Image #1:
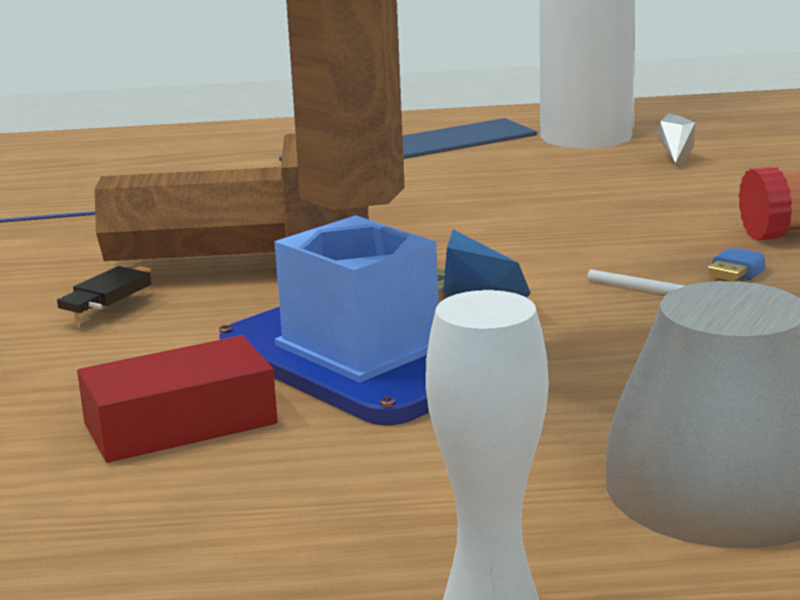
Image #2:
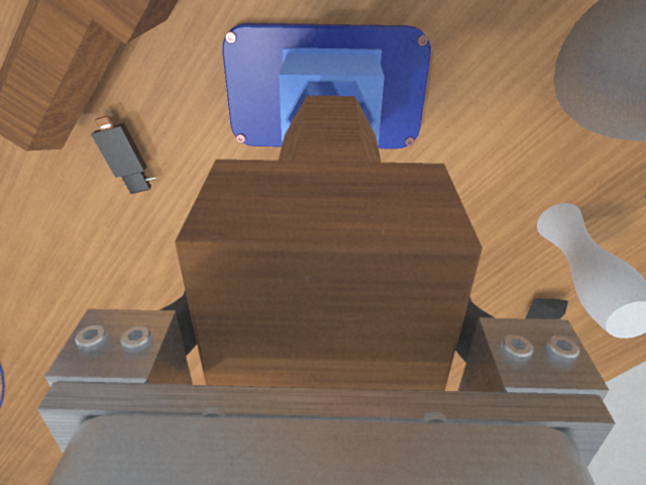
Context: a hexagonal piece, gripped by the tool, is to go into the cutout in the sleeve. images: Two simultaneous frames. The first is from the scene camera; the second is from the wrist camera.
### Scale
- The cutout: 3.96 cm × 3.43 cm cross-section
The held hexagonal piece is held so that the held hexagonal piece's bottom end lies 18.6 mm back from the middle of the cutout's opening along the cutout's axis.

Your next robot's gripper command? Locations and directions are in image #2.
It's lined up and straight, so slide it straight in.
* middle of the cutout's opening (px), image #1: (354, 241)
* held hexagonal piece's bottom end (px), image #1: (352, 193)
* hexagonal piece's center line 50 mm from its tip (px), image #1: (345, 57)
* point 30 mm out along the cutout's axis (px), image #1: (350, 163)
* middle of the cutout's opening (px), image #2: (330, 120)
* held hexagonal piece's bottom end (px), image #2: (330, 135)
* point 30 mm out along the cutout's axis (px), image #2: (330, 146)
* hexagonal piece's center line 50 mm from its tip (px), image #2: (329, 193)
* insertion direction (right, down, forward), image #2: [0.02, -0.58, 0.82]
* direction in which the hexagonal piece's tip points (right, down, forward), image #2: [0.02, -0.58, 0.82]
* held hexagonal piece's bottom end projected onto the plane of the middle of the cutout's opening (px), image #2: (330, 120)
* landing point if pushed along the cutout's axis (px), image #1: (355, 241)
